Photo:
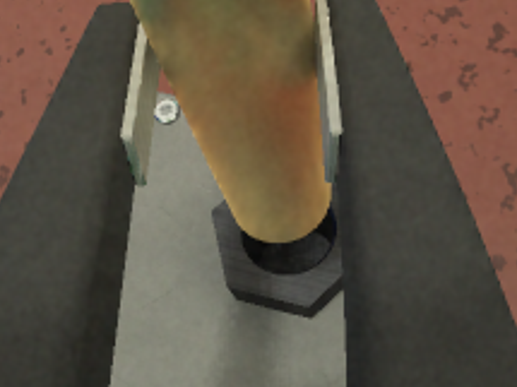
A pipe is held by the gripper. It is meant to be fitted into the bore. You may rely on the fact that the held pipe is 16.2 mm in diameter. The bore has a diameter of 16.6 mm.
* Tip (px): [280, 195]
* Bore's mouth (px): [288, 229]
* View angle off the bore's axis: 18°
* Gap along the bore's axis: 18.8 mm
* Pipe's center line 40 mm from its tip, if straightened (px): [244, 66]
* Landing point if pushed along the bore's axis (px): [289, 230]
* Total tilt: 0°
